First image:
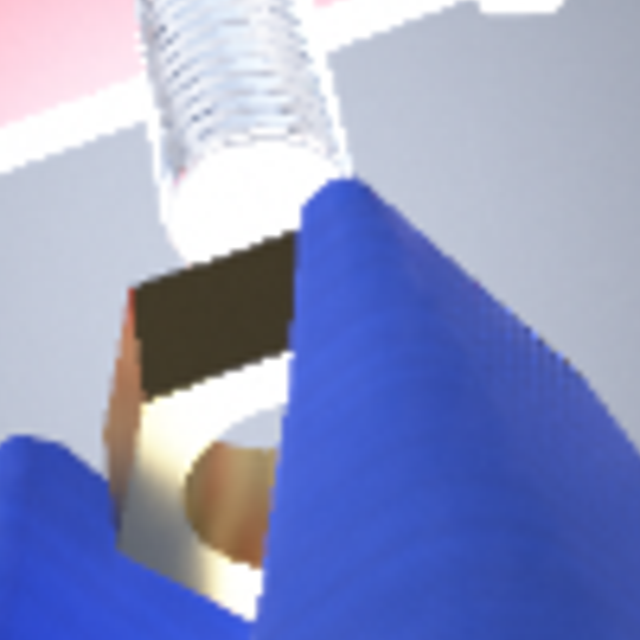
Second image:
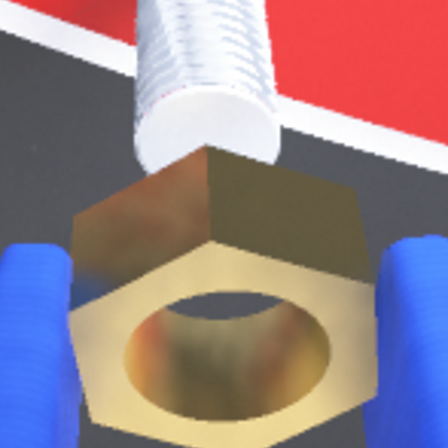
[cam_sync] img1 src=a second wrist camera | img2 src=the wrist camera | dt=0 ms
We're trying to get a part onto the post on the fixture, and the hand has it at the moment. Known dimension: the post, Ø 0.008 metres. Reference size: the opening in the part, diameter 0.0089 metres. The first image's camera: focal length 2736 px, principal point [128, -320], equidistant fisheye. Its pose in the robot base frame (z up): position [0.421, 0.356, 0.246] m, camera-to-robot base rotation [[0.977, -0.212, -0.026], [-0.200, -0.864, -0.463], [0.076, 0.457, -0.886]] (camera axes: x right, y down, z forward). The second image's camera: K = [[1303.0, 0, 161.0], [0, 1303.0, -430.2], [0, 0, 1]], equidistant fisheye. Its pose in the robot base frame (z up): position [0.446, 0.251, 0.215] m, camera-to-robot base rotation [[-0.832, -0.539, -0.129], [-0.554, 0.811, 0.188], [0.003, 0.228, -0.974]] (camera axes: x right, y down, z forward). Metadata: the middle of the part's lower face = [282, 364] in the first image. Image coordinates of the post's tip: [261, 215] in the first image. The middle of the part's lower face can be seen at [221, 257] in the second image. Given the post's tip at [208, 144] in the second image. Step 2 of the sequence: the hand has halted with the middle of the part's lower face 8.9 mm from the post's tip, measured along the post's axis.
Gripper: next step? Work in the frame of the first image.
It's lined up and straight, so slide it straight on.
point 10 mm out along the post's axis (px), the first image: [292, 379]
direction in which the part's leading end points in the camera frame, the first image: [-0.08, -0.46, 0.89]
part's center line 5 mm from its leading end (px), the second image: [225, 331]
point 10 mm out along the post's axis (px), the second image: [215, 273]
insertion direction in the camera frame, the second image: [0.00, -0.23, 0.97]
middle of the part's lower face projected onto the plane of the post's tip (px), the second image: [214, 144]
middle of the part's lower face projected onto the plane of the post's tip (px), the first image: [255, 220]
